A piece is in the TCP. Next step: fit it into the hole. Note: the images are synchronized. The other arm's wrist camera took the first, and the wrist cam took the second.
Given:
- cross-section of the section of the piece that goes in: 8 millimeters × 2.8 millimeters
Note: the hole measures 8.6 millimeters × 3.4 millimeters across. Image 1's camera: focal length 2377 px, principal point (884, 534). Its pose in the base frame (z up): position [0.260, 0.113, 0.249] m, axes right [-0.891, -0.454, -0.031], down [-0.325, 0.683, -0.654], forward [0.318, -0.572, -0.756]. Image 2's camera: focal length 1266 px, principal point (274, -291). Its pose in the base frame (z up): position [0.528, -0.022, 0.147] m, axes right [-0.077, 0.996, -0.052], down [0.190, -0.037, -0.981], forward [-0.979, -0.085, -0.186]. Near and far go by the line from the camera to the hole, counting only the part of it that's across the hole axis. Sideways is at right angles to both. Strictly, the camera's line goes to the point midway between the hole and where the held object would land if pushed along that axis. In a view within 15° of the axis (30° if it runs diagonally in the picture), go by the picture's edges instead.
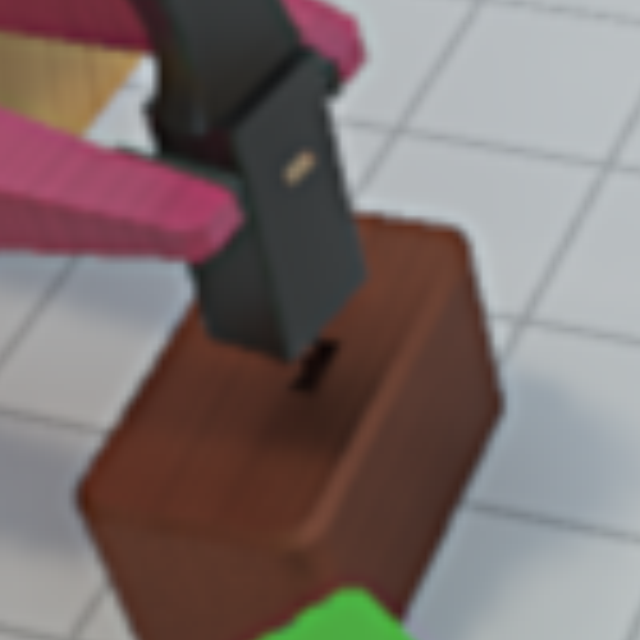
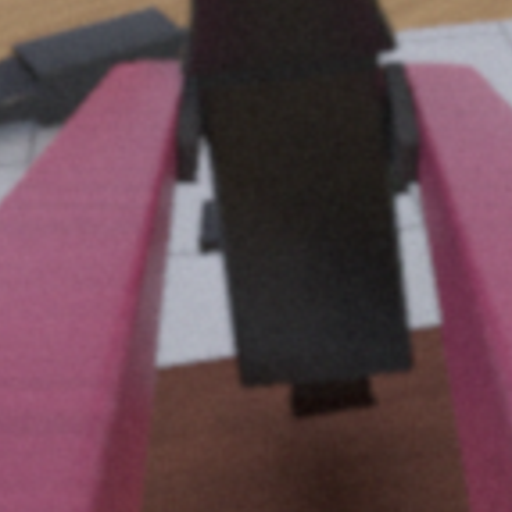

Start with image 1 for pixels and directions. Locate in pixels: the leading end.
(297, 342)
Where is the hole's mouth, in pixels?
(314, 365)
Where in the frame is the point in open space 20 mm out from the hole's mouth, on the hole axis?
(275, 237)
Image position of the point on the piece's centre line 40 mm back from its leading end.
(224, 52)
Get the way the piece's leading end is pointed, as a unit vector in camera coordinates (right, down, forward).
[0.02, 0.70, 0.71]
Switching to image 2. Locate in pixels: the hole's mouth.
(332, 400)
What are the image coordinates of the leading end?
(330, 385)
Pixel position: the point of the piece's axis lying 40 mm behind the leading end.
(284, 19)
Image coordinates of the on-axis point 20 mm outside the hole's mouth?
(324, 224)
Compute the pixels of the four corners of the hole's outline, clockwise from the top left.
(288, 395), (370, 382), (377, 405), (294, 418)
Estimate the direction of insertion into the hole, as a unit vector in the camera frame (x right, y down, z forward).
[0.05, 0.98, 0.19]
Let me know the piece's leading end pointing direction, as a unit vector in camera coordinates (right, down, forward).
[0.12, 0.97, 0.20]
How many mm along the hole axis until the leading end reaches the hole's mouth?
3.1 mm
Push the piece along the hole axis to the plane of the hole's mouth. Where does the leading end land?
(331, 412)
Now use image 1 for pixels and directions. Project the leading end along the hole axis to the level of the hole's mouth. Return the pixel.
(303, 360)
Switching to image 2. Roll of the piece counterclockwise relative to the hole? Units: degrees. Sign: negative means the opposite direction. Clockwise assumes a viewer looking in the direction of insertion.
-9
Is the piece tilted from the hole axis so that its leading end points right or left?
right
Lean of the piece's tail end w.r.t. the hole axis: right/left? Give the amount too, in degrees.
left, 4 degrees
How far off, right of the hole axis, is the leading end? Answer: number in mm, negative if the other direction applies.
-0.2
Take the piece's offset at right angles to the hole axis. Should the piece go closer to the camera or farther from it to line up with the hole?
Farther
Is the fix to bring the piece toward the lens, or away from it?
Away from the lens, 1.6 mm.
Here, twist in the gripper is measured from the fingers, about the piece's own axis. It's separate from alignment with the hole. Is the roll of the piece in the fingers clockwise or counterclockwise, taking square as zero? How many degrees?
0 degrees
